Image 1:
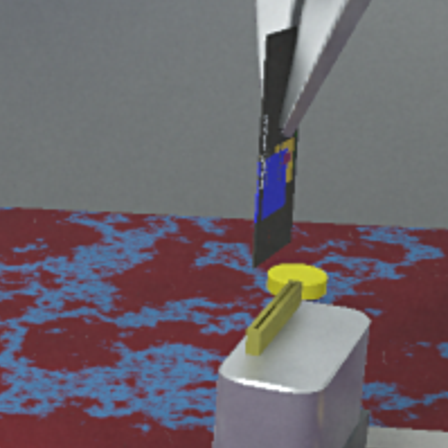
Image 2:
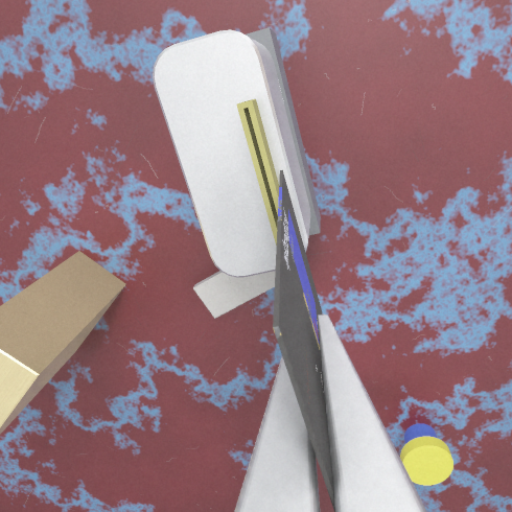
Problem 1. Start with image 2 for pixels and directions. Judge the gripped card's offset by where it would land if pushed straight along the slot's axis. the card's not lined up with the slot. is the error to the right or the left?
to the right
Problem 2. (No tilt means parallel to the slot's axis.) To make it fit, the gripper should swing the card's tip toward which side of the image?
Right
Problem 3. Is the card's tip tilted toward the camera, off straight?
Yes.
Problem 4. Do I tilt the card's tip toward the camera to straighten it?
No.
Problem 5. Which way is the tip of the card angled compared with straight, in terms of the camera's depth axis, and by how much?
Toward the camera, 4°
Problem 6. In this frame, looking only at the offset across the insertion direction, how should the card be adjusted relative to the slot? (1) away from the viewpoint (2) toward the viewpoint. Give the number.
2
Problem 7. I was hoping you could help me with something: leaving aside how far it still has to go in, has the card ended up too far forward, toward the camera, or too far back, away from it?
back
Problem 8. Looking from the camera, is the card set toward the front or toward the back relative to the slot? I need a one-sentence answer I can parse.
It is set toward the back.
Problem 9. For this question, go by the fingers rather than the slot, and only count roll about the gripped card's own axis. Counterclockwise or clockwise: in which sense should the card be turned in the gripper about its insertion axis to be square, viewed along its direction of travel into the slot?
Clockwise
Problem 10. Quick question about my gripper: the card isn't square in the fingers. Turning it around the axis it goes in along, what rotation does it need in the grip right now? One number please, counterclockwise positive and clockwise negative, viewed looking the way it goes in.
-10°
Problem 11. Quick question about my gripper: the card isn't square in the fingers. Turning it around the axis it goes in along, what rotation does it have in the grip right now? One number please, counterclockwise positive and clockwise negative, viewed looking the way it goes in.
10°
